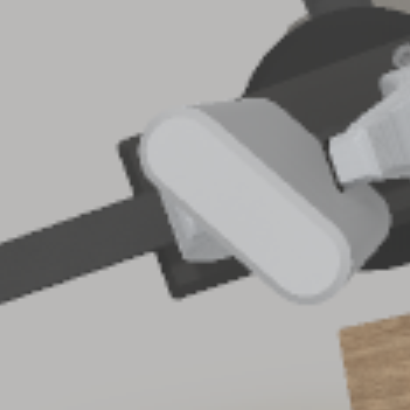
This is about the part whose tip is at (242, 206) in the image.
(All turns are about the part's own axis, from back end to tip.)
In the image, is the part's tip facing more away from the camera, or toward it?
toward
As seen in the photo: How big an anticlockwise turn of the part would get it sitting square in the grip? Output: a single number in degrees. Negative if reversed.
-30
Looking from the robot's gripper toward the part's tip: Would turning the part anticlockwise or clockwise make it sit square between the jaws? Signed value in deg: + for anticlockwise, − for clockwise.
+30
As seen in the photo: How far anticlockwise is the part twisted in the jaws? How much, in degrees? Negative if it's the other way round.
+30
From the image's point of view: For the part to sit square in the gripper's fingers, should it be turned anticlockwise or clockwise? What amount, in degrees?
30° clockwise
